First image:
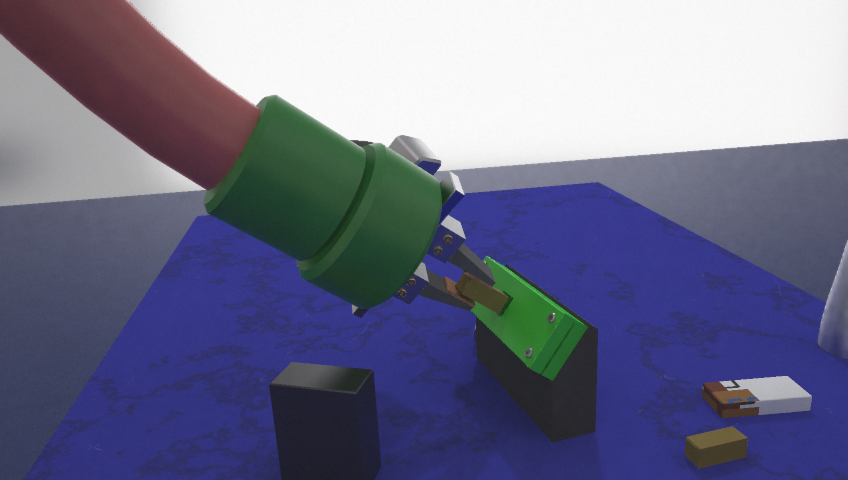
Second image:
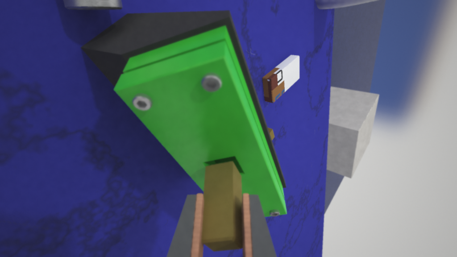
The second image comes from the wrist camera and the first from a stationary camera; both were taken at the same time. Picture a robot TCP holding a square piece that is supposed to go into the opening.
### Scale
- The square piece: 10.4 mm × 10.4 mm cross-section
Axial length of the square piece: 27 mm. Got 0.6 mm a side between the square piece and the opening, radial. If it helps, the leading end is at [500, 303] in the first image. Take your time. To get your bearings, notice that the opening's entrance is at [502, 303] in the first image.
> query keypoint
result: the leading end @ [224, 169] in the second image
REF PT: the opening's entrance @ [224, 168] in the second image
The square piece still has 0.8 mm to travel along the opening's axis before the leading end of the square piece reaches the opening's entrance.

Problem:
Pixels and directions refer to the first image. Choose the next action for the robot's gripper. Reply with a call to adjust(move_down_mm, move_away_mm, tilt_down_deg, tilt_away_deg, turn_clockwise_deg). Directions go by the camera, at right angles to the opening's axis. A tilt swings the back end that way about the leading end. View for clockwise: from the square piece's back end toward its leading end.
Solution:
adjust(0.0, -0.3, 0, 0, 0)

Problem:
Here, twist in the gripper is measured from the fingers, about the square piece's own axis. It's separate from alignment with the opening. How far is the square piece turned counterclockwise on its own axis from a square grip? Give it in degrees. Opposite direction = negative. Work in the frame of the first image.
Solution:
19

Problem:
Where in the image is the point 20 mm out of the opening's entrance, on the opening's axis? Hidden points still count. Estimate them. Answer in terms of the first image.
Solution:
[473, 287]

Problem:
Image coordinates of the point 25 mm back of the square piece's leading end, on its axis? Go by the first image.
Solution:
[465, 282]

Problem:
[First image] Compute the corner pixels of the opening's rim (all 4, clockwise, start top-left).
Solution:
[503, 291], [512, 298], [500, 316], [492, 309]

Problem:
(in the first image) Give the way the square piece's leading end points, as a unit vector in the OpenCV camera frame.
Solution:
[0.79, 0.46, 0.40]

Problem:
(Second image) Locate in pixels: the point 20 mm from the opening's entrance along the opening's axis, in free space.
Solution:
[223, 221]

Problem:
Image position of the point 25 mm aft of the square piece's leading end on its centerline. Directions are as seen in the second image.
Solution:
[222, 239]

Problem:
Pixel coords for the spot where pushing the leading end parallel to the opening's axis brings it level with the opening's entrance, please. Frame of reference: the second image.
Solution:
[224, 167]

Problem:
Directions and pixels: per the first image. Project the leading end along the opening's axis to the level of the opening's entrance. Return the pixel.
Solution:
[502, 303]
